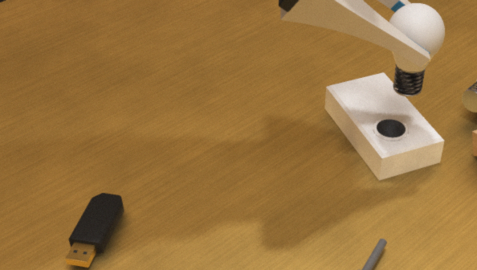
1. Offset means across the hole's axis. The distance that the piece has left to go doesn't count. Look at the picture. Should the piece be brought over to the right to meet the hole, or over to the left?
left

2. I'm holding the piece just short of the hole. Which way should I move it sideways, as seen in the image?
Left.

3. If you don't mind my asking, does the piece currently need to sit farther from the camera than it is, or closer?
farther

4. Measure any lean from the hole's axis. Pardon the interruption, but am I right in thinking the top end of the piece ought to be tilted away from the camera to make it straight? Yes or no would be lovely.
No
